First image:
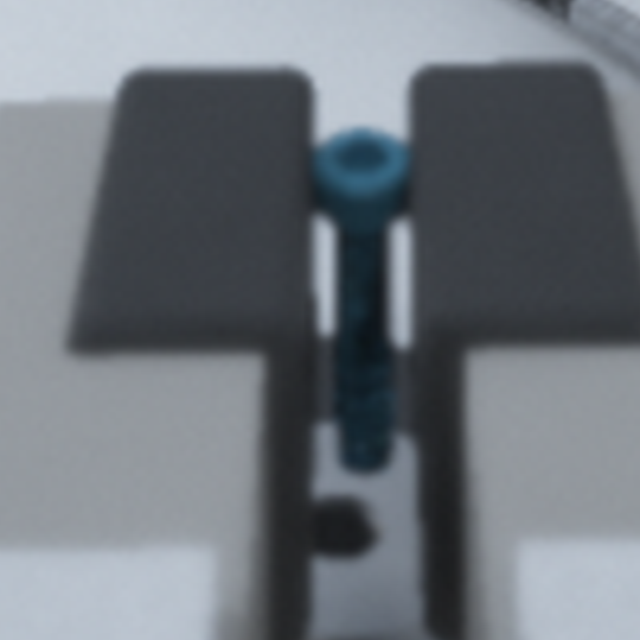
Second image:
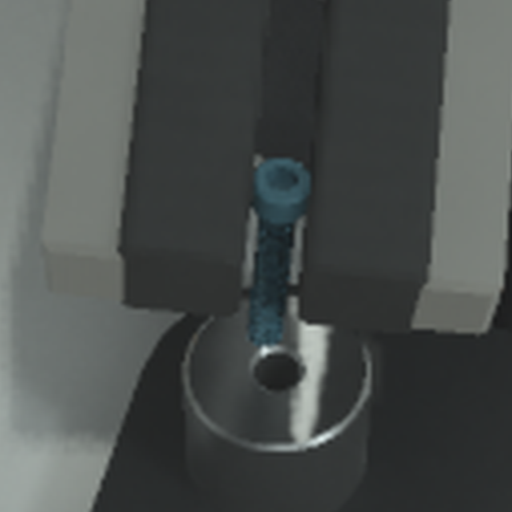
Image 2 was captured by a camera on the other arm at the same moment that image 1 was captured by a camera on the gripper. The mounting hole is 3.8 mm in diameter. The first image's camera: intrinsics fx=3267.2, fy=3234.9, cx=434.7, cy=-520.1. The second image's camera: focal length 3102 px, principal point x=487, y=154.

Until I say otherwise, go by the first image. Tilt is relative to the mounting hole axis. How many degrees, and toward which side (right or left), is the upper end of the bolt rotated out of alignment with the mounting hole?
3° to the left
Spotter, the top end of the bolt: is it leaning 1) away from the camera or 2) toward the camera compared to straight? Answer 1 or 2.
2
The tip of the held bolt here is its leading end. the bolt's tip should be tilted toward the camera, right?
yes
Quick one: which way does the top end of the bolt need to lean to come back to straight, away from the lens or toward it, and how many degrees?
Away from the lens, 4°
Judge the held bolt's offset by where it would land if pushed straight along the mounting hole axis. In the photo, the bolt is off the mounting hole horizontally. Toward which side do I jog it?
The left side
